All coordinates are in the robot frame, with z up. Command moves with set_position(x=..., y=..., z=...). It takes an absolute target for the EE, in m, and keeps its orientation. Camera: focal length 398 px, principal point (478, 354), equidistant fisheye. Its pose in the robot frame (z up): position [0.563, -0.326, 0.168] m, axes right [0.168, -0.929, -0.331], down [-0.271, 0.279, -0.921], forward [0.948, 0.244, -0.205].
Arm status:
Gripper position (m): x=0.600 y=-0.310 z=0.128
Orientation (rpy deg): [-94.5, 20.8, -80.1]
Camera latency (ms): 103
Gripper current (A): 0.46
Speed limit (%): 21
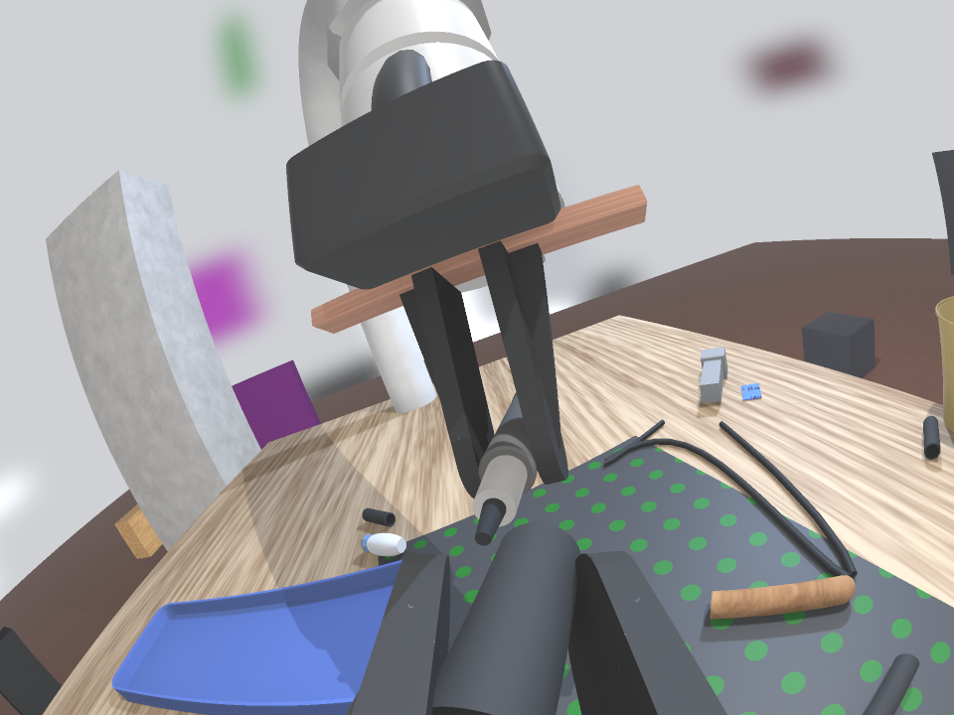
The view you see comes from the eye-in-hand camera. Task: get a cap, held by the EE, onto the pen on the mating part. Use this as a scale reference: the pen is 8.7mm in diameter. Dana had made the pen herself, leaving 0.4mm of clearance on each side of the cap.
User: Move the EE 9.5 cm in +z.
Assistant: set_position(x=0.600, y=-0.310, z=0.223)
